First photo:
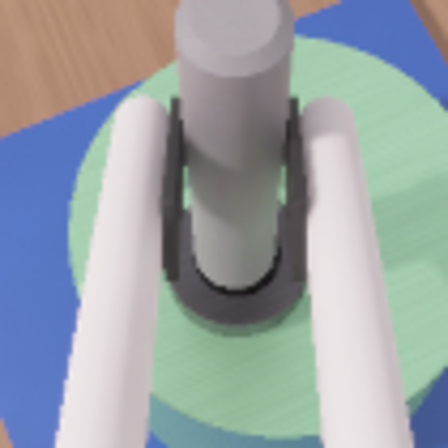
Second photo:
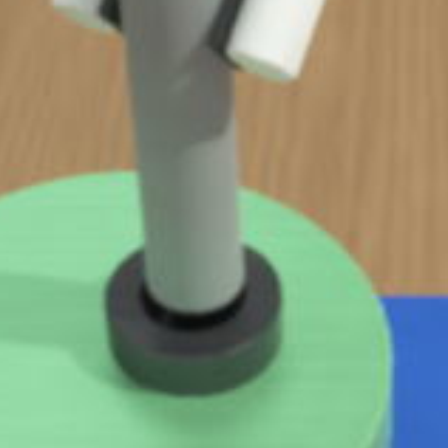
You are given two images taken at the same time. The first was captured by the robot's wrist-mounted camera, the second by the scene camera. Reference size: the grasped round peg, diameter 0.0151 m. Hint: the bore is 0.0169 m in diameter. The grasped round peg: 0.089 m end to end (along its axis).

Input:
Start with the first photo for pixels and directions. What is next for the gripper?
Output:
It's lined up and straight, so push it straight in.
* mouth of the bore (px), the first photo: (237, 254)
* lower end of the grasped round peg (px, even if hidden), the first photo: (234, 253)
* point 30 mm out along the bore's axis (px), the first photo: (237, 197)
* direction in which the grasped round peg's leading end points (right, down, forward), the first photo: [0.00, 0.40, 0.92]
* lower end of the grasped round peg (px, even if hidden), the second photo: (195, 285)
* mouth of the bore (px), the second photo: (192, 293)
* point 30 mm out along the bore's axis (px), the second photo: (182, 151)
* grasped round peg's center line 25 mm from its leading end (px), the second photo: (187, 168)
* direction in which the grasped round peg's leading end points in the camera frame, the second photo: [0.05, 0.75, 0.66]
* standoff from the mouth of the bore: 2 mm
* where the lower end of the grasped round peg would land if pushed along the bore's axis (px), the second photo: (196, 293)
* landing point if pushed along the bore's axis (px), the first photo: (234, 256)
